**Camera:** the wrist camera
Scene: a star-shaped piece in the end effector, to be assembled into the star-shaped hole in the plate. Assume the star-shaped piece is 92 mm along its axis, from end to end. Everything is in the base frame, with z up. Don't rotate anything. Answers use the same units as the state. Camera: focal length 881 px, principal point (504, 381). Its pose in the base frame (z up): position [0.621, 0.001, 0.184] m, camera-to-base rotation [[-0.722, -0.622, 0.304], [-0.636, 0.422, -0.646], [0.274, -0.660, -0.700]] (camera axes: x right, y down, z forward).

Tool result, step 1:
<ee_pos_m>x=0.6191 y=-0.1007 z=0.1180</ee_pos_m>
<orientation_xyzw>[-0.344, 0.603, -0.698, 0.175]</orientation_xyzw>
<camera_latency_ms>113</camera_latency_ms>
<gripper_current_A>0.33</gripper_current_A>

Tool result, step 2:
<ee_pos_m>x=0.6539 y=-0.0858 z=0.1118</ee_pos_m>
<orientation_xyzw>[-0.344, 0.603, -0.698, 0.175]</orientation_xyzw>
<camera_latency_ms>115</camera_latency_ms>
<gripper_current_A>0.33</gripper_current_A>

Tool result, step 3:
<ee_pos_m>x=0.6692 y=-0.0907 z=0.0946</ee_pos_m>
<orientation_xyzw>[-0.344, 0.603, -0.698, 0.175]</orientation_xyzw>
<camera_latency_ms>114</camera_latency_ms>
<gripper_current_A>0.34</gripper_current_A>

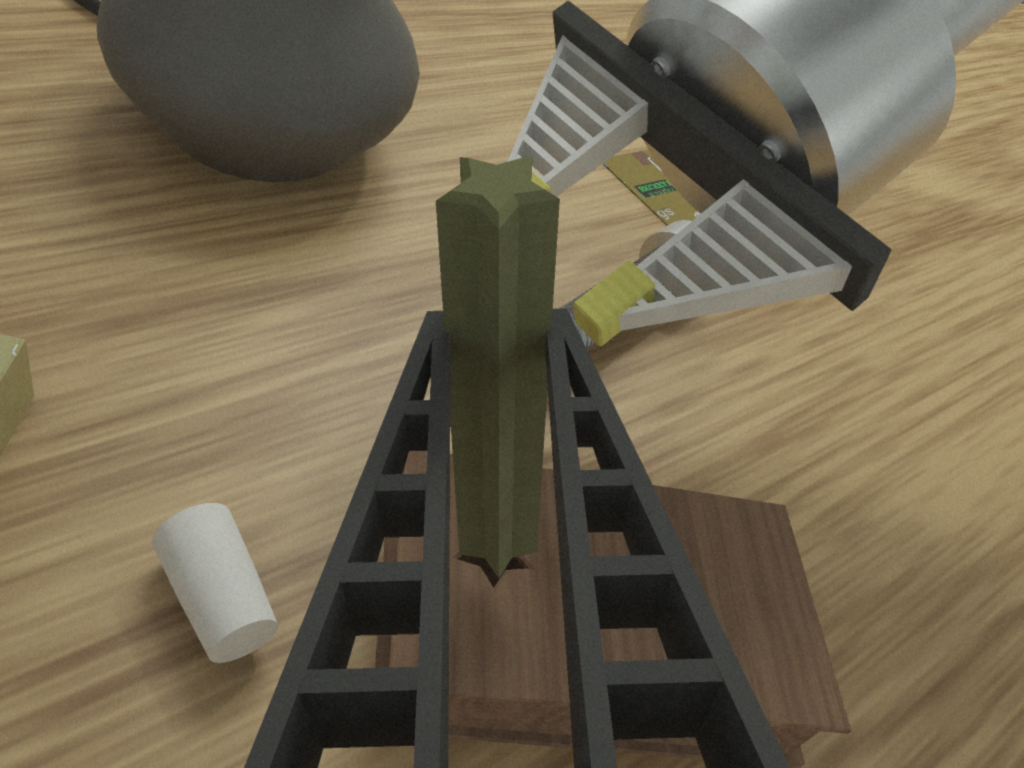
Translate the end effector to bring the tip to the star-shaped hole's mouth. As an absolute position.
x=0.6713 y=-0.0962 z=0.0835
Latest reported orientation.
[-0.344, 0.603, -0.698, 0.175]
